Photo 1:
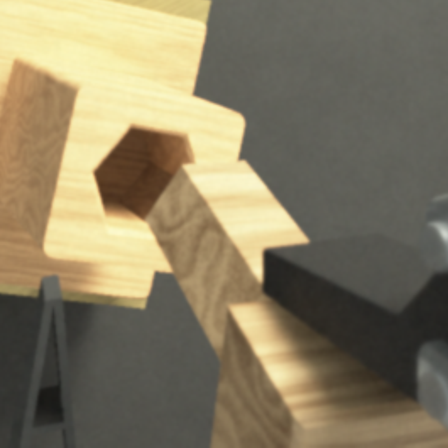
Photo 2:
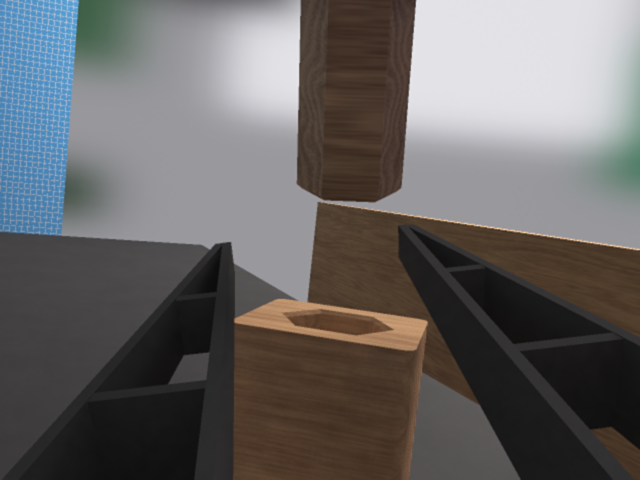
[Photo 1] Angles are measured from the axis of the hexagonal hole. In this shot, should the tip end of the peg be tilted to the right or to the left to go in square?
It should be tilted to the left.
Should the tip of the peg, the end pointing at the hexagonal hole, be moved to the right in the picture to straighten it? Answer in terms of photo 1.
No
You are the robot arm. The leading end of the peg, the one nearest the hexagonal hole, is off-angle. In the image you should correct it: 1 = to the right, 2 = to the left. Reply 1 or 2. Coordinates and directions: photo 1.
2
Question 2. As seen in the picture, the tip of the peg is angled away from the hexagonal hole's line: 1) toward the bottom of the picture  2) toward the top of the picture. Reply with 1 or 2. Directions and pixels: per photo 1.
2
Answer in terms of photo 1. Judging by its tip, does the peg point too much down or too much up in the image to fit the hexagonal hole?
up
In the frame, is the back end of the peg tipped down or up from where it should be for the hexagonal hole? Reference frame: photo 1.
down
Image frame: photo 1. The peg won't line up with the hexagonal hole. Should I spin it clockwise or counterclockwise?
Spin it 13° clockwise.
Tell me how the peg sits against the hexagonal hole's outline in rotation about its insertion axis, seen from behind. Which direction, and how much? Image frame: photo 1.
Counterclockwise, 13 degrees
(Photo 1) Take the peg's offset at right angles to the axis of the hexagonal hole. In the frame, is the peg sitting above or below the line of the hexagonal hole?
Above
